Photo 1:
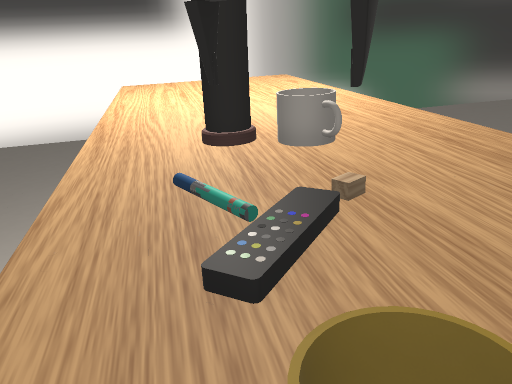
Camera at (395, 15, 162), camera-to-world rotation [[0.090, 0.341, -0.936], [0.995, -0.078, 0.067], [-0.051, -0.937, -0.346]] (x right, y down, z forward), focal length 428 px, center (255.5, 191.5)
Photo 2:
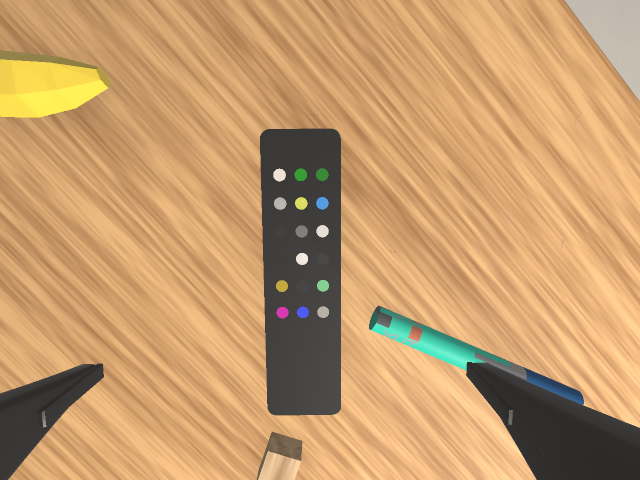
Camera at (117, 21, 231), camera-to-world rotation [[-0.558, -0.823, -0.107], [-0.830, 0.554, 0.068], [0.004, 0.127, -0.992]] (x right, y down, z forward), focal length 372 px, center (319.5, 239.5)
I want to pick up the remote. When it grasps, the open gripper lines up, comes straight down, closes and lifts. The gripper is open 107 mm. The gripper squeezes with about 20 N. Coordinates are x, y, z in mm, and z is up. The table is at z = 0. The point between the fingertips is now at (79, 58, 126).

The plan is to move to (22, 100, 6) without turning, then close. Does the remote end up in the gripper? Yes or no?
Yes

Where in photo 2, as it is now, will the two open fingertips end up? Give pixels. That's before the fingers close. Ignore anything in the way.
(215, 384) and (382, 384)

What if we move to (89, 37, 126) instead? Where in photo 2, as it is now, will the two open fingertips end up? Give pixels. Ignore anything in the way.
(142, 302) and (512, 301)

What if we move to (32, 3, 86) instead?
(340, 341) and (602, 340)

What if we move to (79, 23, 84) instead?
(234, 273) and (499, 272)
